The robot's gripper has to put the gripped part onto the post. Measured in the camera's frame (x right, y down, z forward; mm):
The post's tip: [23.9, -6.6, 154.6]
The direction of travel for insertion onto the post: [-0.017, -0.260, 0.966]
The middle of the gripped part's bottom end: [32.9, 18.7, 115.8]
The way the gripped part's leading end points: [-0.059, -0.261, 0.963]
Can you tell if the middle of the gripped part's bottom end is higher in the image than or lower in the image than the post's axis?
lower

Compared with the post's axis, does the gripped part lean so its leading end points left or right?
left

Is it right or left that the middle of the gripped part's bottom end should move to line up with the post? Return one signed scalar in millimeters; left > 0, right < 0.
8.3
